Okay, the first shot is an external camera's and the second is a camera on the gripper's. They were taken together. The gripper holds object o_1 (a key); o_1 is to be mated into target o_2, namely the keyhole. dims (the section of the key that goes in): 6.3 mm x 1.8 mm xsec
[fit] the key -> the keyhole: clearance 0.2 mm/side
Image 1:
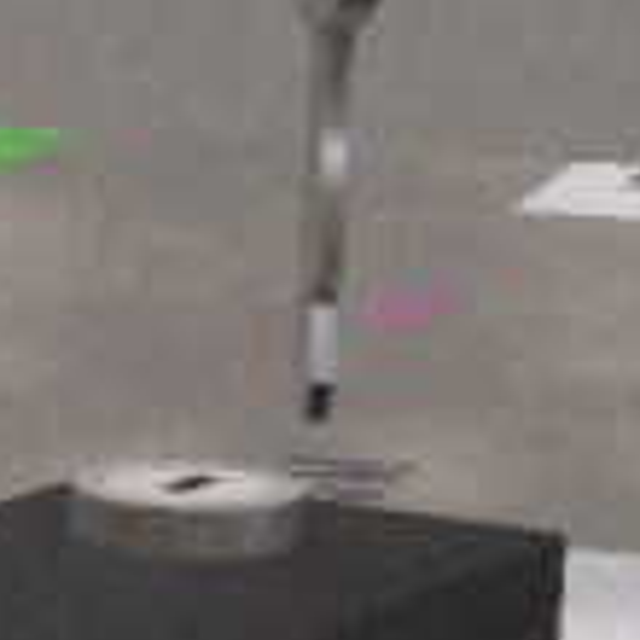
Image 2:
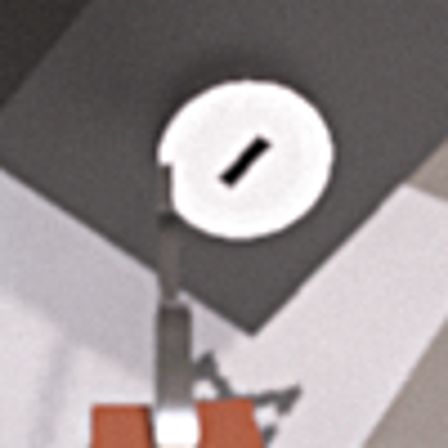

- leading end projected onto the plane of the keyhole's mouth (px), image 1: (309, 490)
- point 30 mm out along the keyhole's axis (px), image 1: (207, 70)
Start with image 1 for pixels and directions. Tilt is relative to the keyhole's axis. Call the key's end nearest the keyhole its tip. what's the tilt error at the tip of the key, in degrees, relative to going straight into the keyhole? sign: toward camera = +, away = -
+7.5°
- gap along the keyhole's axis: 5.1 mm
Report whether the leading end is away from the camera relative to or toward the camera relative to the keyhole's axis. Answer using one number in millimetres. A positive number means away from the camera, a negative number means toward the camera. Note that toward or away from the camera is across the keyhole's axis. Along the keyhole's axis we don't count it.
-0.2
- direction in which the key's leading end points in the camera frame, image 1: [-0.04, 0.99, 0.15]
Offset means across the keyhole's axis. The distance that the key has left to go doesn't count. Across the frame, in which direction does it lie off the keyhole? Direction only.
right
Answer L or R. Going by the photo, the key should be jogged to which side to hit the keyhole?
L
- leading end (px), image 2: (164, 168)
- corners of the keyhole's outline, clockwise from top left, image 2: (258, 131), (274, 143), (231, 190), (215, 178)
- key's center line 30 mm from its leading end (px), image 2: (171, 367)
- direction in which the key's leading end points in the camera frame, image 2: [0.01, -0.71, 0.71]
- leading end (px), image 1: (312, 422)
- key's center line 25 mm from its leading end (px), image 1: (331, 72)
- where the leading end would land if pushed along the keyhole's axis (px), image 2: (162, 144)
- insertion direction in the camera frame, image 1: [-0.03, 0.96, 0.28]
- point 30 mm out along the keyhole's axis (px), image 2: (273, 319)
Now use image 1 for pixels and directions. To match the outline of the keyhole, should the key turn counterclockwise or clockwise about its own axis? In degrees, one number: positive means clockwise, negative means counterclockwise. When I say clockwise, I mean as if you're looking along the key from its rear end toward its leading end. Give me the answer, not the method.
+38.8
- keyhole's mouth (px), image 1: (189, 484)
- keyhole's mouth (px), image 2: (244, 161)
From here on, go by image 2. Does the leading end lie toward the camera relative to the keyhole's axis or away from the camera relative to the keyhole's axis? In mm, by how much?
toward, 3.4 mm
